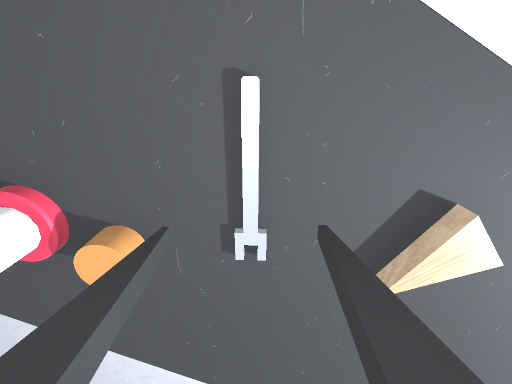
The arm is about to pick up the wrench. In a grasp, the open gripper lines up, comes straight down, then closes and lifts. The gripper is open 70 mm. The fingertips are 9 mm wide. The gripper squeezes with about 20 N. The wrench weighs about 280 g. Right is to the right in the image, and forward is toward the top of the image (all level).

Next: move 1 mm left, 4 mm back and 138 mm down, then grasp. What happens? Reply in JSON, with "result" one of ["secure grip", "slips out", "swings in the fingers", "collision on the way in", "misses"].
{"result": "secure grip"}

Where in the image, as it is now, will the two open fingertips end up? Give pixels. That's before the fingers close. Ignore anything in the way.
[218, 162] and [287, 161]

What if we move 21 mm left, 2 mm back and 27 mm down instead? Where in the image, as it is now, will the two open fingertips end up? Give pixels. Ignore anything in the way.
[152, 210] and [270, 209]

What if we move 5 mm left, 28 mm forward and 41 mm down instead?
[182, 154] and [300, 151]
